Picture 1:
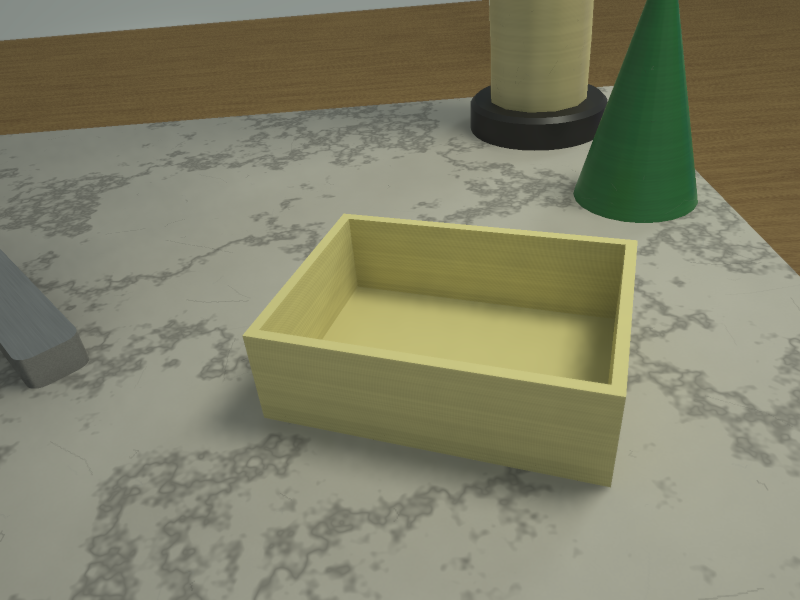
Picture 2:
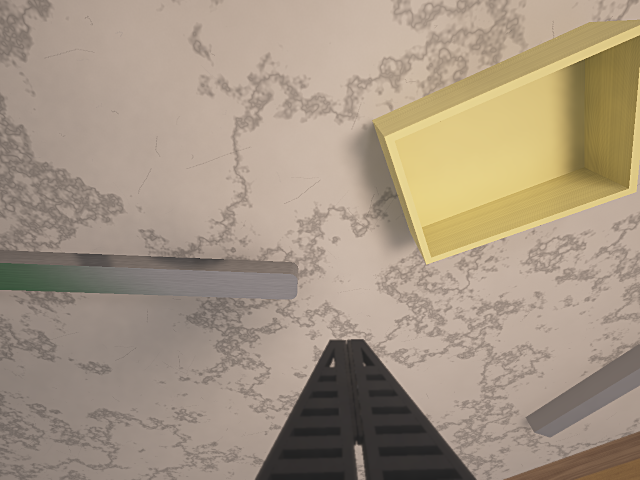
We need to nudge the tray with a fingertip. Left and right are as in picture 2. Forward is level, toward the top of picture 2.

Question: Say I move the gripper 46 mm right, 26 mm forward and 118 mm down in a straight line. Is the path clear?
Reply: No
